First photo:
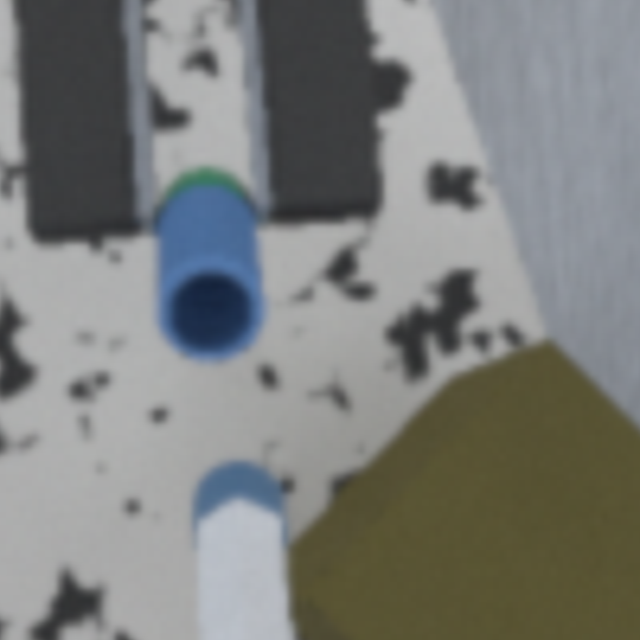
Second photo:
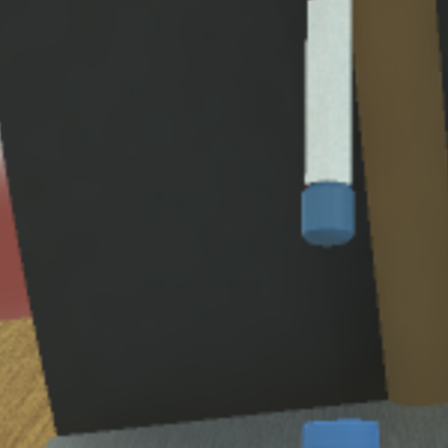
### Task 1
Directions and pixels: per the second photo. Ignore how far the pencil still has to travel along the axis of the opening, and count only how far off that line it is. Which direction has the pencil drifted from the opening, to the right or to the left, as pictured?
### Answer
It has drifted to the left.

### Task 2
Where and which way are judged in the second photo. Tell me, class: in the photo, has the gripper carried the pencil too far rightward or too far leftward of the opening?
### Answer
It has carried it too far leftward.

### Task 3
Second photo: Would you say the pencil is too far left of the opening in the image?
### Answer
Yes

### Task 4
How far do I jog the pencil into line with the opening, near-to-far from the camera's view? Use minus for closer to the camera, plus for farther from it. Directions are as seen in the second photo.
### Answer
-7.4 mm

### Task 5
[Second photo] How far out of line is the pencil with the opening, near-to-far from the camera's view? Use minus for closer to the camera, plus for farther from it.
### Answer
+7.4 mm

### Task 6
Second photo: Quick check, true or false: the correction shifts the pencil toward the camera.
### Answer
True
